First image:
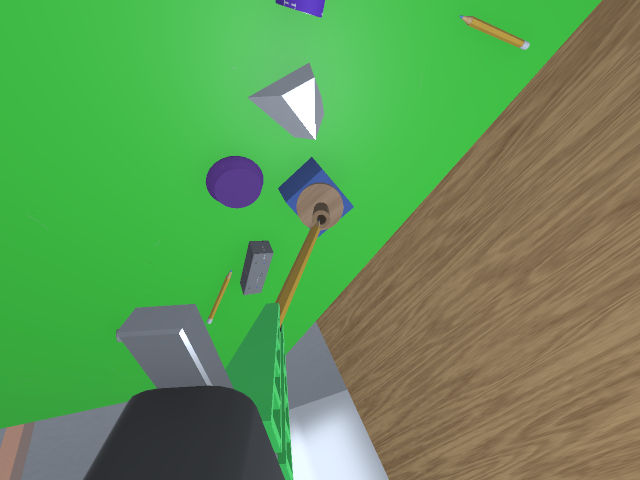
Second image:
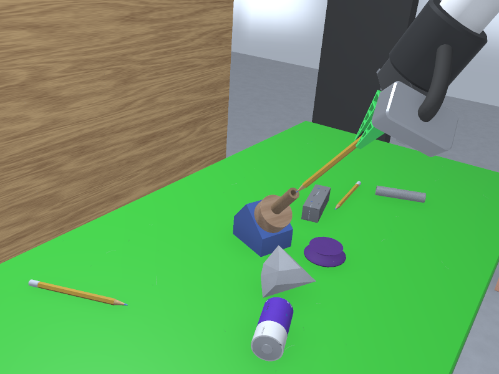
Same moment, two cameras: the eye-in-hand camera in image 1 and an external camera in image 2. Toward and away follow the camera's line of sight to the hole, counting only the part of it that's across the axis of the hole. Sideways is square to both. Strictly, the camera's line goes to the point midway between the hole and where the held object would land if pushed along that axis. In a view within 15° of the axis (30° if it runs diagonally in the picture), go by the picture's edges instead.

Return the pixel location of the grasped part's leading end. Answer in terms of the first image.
(319, 220)
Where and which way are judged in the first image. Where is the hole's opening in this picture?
(321, 219)
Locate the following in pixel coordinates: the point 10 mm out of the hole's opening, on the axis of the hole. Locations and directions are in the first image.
(321, 221)
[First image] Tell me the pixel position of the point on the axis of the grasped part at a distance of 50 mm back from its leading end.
(303, 255)
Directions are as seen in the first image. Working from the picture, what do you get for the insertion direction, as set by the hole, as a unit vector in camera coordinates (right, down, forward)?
[0.01, -0.28, 0.96]
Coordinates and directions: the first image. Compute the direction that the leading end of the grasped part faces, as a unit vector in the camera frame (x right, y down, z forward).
[0.21, -0.53, 0.82]
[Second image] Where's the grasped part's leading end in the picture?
(296, 192)
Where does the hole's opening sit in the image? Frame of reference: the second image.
(294, 193)
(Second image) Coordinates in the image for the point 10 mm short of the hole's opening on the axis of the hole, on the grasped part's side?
(298, 189)
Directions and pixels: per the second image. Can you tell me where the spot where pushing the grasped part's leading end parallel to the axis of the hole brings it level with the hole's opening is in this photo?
(294, 193)
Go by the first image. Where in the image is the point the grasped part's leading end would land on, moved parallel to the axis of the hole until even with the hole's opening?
(319, 219)
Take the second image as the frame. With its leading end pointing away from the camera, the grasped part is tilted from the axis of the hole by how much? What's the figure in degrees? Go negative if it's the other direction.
-20
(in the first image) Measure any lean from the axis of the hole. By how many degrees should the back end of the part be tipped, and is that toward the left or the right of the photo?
11°, toward the right.
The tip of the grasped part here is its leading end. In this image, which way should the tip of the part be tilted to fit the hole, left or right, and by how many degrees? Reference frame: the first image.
Left, 11 degrees
